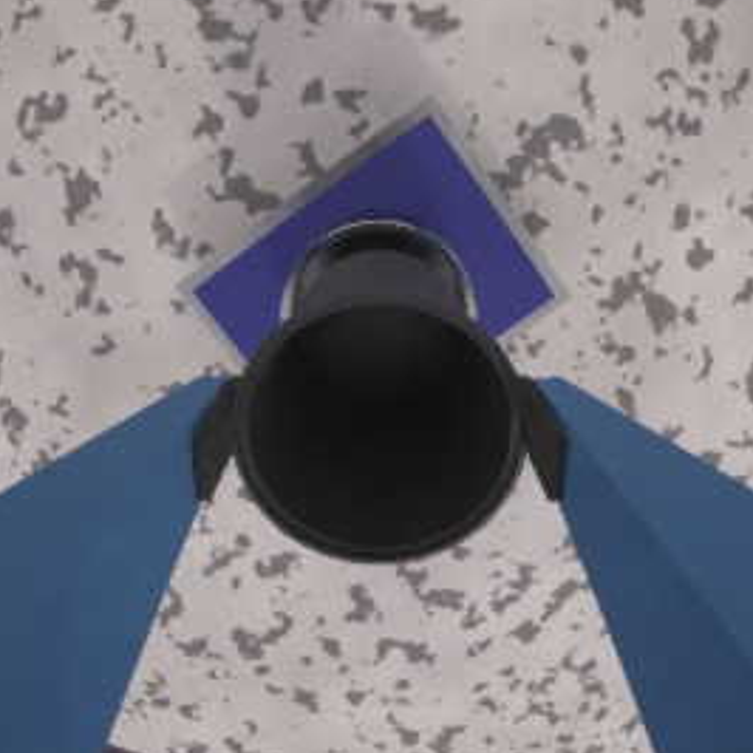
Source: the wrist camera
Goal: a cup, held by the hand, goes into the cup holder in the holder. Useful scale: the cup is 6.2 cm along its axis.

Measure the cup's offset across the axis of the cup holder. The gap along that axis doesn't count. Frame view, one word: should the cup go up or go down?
up
